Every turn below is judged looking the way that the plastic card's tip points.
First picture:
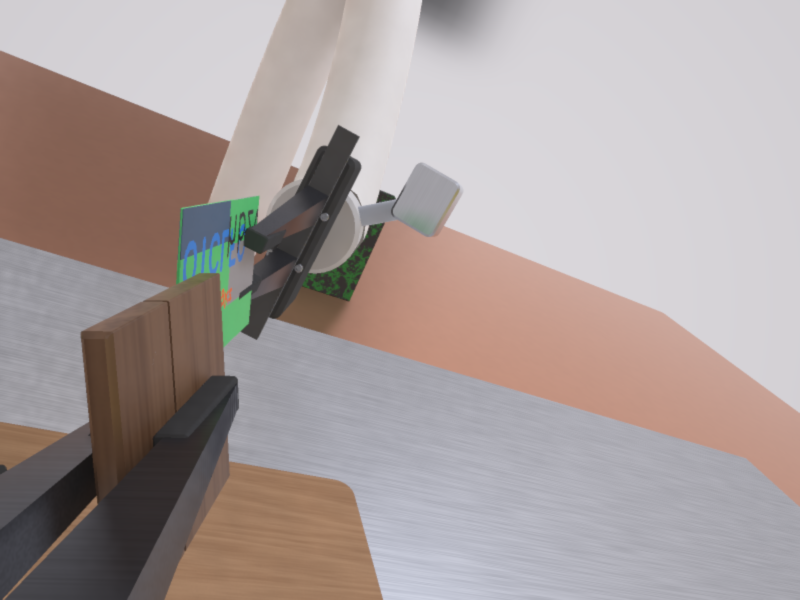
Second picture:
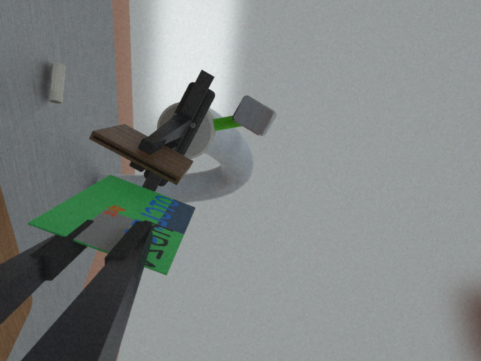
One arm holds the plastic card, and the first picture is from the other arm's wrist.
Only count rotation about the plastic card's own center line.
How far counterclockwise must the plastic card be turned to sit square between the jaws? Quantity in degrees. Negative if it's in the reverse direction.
+20
